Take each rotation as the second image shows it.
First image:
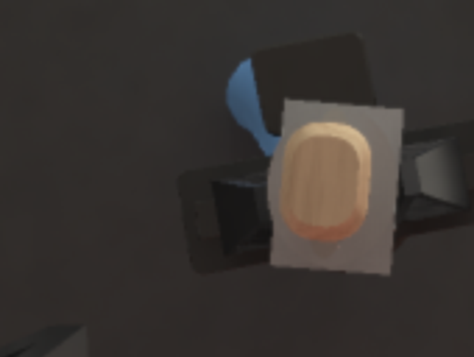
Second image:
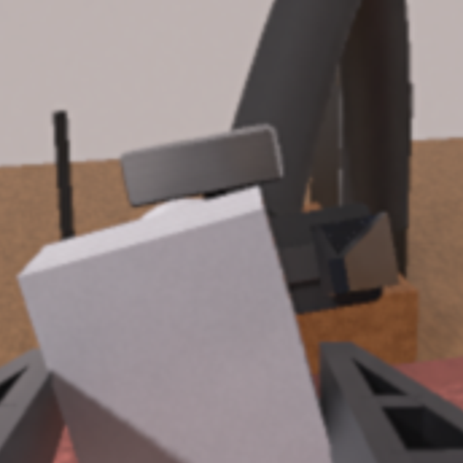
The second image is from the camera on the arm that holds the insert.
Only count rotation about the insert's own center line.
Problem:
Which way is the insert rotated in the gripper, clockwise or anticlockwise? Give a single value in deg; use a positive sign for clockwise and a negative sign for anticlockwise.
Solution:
-15

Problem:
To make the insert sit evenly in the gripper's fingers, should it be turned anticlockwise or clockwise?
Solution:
clockwise
